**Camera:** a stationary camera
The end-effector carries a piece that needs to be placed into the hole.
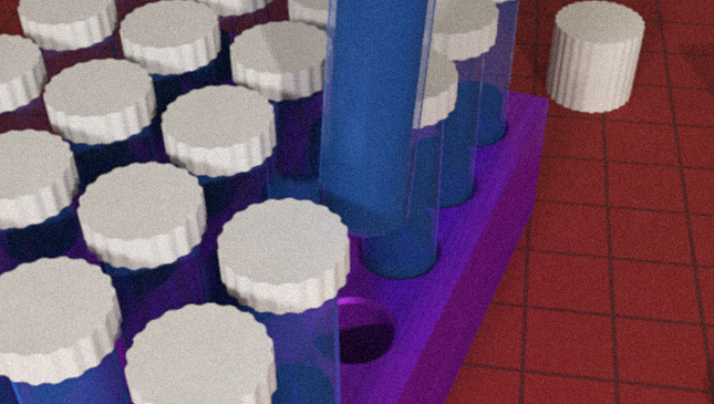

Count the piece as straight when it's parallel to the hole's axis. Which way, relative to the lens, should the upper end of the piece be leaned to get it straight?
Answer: Toward the lens
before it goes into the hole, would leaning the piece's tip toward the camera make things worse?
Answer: yes
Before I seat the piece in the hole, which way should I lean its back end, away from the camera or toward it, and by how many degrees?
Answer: Toward the camera, by 3 degrees.
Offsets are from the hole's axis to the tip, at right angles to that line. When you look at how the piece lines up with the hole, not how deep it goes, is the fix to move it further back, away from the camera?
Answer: Yes
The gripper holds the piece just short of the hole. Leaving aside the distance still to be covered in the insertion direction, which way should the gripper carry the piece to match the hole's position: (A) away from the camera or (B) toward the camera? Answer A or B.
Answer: A
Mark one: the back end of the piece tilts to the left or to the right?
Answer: right
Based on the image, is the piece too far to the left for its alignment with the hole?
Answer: No
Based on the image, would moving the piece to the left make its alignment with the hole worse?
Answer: No
